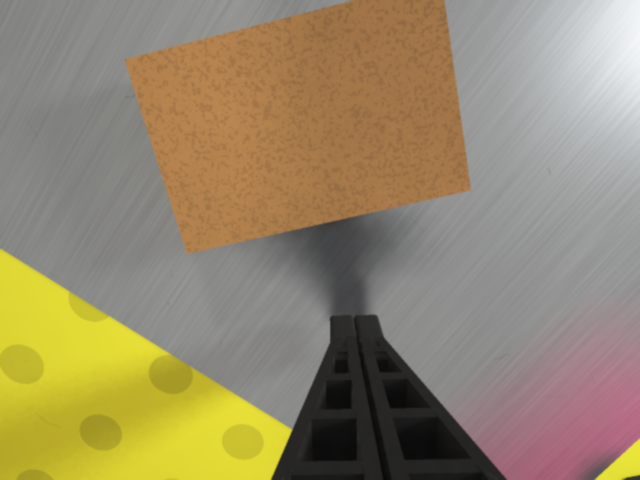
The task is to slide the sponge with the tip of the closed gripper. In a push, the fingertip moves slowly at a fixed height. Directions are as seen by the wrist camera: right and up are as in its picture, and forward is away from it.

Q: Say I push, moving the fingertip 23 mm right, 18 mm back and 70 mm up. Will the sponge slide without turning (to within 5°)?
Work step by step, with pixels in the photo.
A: The push goes from (353, 335) to (429, 135).
In the photo, it goes mostly up.
The center of mass is at (305, 128).
The push's line passes right of the center of mass.
Pushing up, right of the center of mass, turns it counterclockwise.
Answer: No
